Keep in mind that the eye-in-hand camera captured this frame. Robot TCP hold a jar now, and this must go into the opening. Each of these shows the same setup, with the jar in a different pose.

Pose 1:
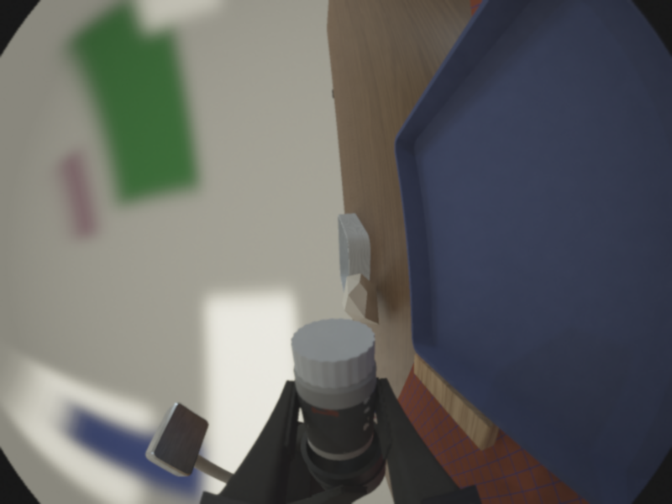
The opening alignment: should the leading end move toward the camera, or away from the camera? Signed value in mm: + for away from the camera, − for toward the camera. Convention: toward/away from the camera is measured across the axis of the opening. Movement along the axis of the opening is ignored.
-2.2
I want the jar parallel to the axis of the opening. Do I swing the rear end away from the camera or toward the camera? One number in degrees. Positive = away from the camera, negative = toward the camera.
-8
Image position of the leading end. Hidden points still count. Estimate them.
x=340, y=436

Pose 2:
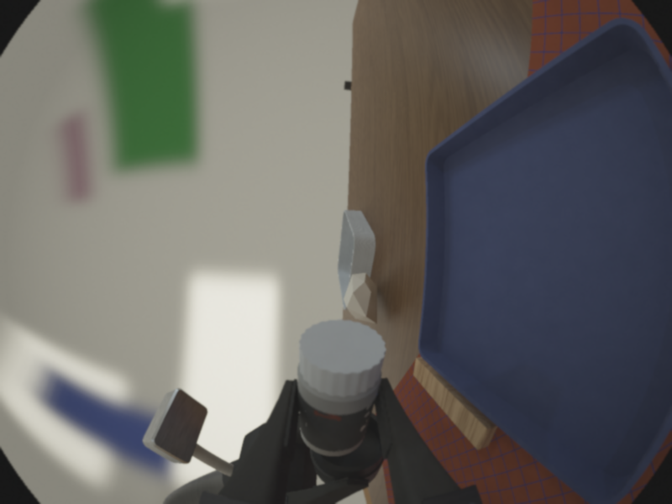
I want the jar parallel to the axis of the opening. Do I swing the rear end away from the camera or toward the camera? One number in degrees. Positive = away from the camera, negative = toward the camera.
-5
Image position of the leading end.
x=332, y=431

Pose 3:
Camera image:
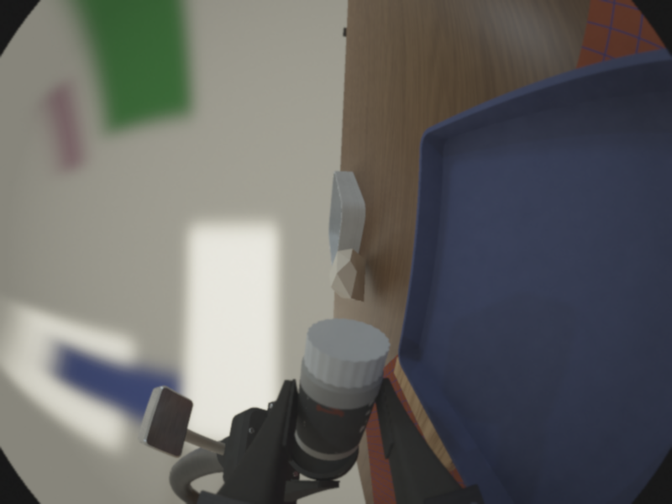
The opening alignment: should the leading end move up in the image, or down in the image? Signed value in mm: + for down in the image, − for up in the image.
1.4
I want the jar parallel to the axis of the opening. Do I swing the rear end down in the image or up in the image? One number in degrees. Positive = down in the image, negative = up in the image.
24
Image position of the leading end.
x=327, y=436

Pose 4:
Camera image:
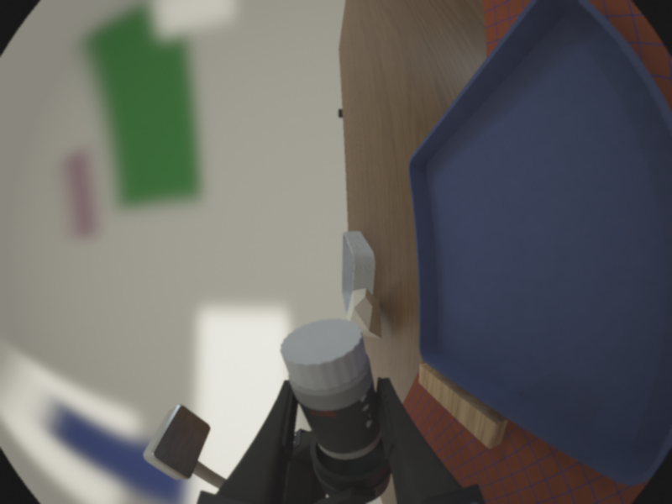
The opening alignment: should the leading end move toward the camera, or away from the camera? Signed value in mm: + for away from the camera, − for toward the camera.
-3.2
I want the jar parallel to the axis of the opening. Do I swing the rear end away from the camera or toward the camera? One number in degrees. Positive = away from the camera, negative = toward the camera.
-4
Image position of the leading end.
x=349, y=434

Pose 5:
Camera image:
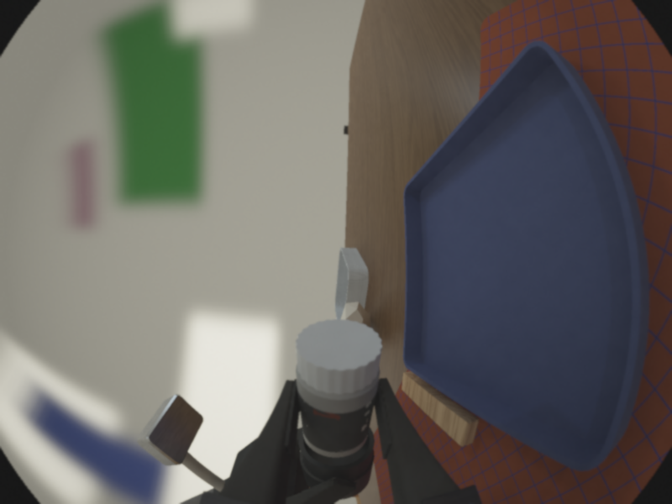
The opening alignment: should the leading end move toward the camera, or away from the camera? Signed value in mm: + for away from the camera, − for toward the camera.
5.3
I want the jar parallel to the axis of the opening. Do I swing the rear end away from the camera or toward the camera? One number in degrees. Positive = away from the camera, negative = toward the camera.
4
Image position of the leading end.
x=335, y=432

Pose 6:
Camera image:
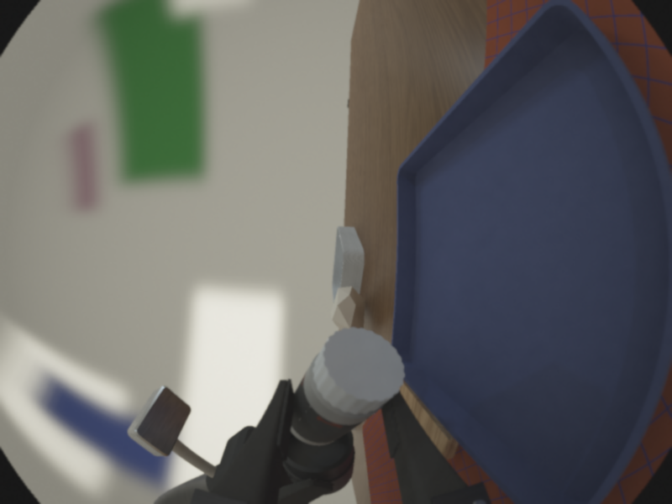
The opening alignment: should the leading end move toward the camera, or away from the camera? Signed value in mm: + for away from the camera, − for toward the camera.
-6.3
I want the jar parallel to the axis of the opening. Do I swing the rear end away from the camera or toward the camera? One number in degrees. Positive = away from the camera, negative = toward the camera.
16
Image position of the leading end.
x=315, y=418
